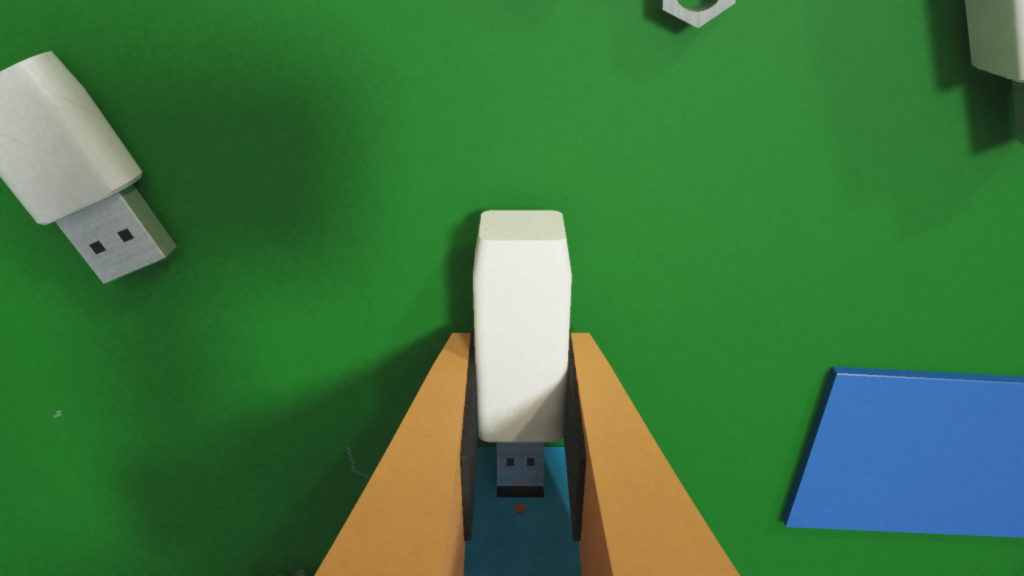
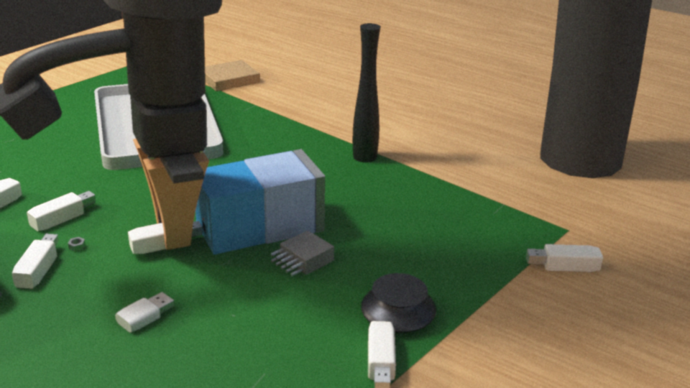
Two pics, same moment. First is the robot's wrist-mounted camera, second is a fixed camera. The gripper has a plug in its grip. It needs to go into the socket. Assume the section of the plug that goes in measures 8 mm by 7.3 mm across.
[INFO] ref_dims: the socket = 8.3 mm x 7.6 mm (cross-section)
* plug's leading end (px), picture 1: [520, 472]
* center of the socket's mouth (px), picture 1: [520, 482]
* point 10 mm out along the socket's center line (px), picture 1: [520, 438]
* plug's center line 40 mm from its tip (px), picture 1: [521, 271]
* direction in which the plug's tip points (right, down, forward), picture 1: [0.00, 0.88, 0.47]
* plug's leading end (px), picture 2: [201, 228]
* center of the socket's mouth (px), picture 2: [204, 227]
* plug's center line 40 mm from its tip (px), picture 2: [142, 240]
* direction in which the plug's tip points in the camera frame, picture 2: [0.91, -0.19, 0.37]
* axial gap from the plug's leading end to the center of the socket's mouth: 2.2 mm
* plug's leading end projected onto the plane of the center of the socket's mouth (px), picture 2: [204, 227]
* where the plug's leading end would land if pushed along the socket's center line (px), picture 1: [519, 482]

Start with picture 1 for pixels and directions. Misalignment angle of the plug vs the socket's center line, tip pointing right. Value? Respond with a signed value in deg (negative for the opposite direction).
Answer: 0
